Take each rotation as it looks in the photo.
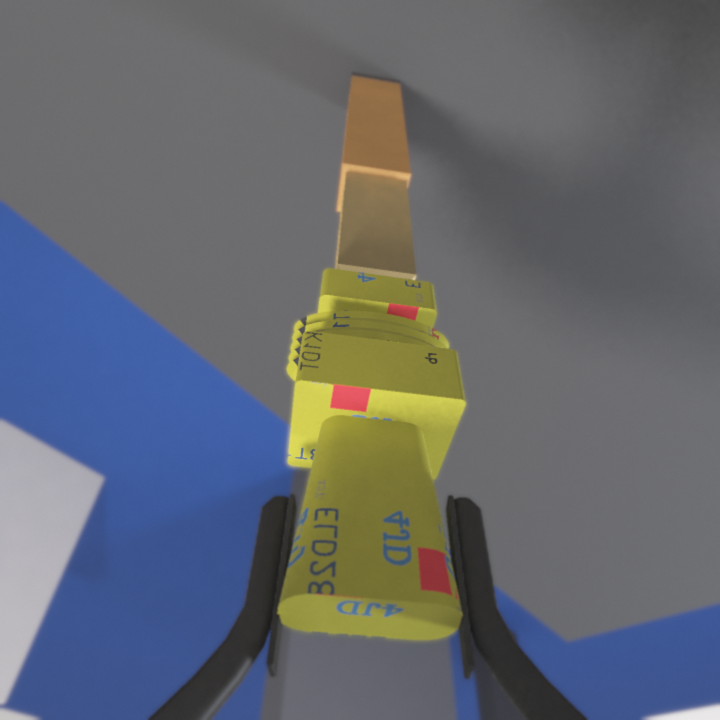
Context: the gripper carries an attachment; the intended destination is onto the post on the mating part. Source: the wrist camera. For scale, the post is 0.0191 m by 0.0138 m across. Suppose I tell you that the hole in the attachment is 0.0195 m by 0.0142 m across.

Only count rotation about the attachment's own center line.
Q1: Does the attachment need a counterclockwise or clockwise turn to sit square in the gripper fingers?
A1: counterclockwise
